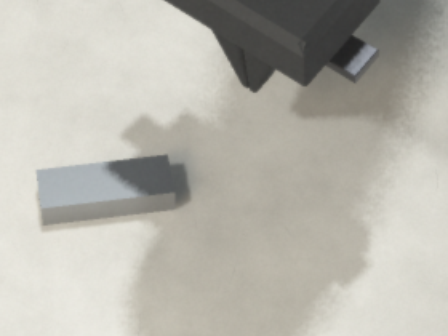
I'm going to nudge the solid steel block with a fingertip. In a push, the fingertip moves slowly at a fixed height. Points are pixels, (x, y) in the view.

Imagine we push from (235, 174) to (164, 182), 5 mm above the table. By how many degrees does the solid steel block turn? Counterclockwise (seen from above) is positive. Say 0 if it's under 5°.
0
